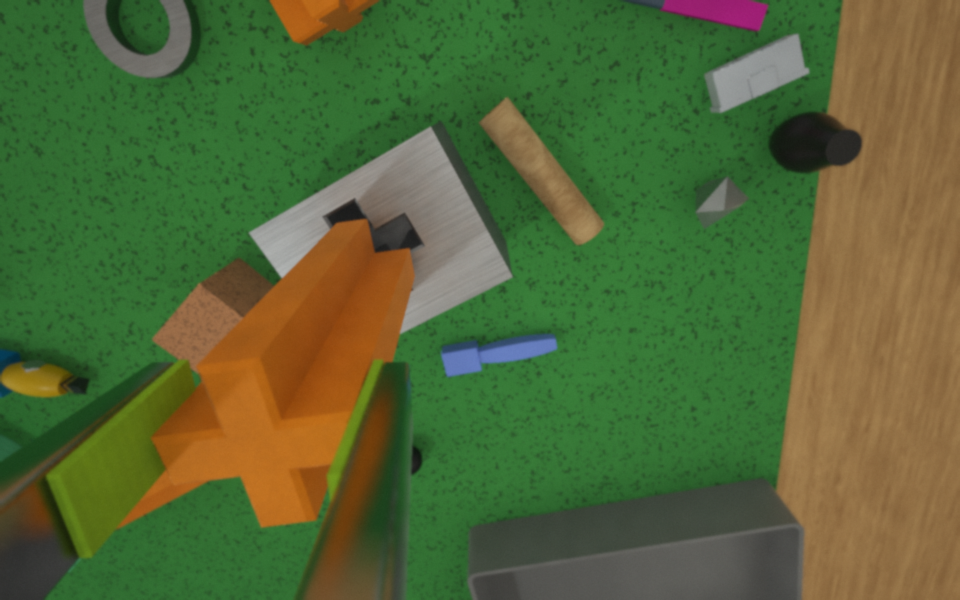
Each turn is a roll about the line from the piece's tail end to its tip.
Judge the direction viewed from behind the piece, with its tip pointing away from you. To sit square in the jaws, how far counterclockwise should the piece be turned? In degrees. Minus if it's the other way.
-8

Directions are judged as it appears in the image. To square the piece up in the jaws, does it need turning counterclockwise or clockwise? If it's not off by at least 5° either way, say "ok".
Clockwise

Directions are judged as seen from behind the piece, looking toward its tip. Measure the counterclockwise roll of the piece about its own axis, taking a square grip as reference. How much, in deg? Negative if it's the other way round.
8

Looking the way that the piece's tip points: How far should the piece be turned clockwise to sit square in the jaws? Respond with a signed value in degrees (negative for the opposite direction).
8

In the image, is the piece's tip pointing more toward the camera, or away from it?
Away
